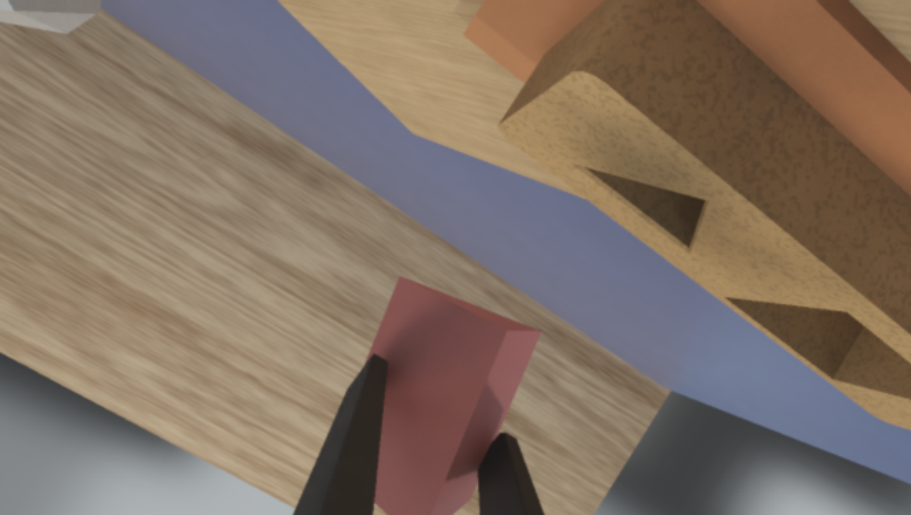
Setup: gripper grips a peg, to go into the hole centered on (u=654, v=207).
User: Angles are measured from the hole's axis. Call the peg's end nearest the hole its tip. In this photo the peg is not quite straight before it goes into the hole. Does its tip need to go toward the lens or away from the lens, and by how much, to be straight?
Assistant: Away from the lens, 8°

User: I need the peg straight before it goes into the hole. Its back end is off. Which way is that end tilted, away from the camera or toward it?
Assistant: Away from the camera.

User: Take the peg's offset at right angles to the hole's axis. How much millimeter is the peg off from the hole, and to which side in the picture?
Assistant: 21 mm to the left

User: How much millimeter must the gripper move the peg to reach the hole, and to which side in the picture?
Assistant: 21 mm to the right

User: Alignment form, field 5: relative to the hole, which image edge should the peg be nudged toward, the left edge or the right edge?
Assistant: Right edge

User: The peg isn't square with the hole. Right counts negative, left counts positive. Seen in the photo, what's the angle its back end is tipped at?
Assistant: -10°

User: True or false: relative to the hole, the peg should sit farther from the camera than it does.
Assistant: True
